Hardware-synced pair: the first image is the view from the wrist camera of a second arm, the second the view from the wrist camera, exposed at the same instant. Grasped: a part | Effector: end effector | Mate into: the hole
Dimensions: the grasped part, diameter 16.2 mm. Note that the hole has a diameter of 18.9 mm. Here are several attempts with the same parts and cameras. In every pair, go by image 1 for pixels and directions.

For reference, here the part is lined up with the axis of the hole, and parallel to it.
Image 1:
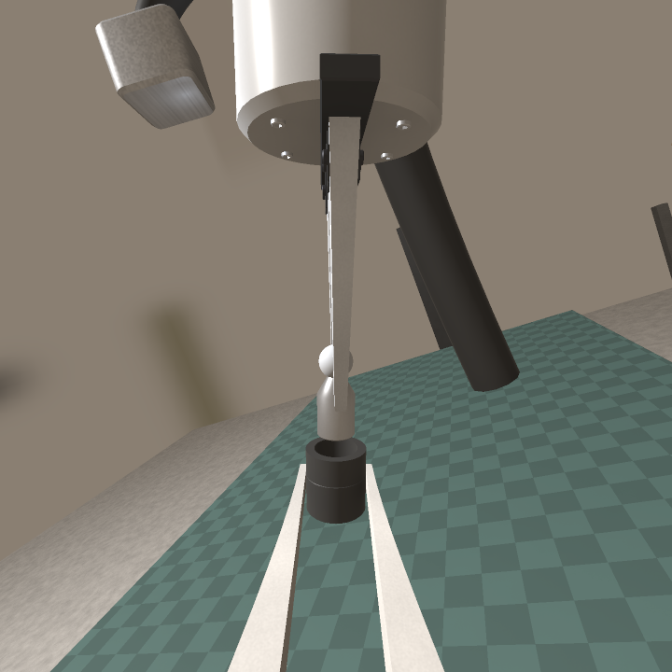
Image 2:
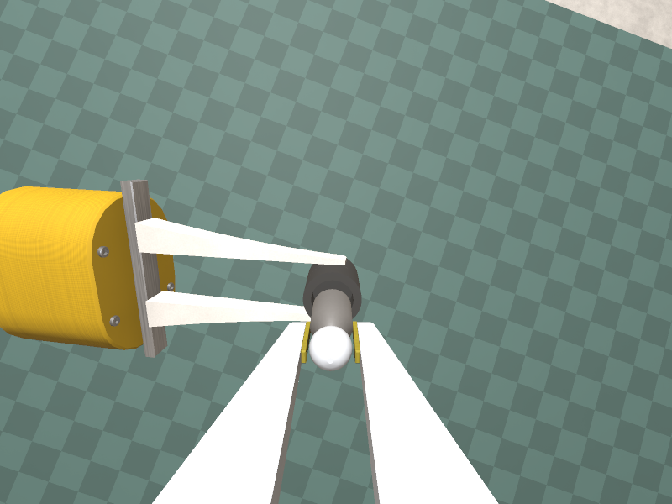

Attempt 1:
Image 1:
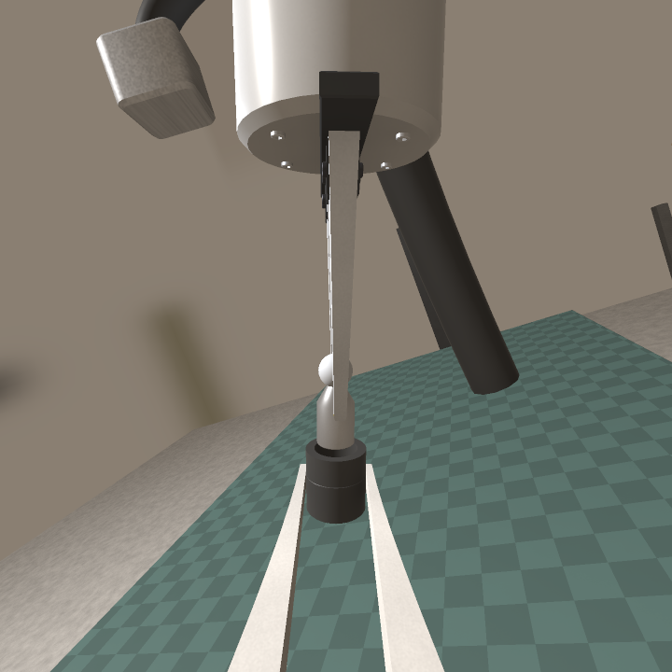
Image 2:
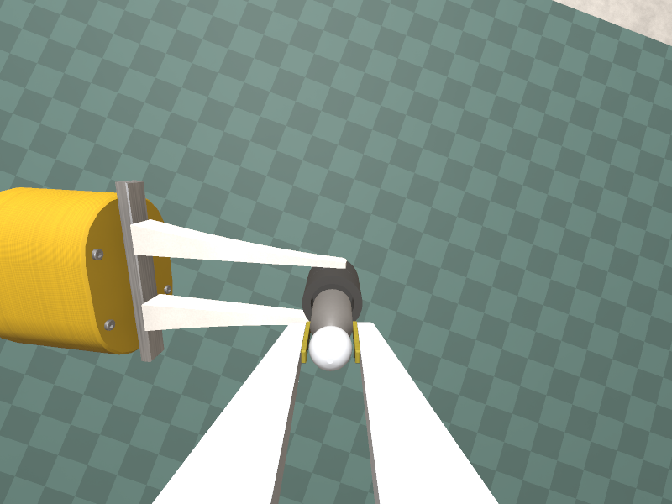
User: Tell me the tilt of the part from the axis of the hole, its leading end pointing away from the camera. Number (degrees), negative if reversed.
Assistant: 0.1
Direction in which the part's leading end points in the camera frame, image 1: [0.00, 0.99, 0.15]
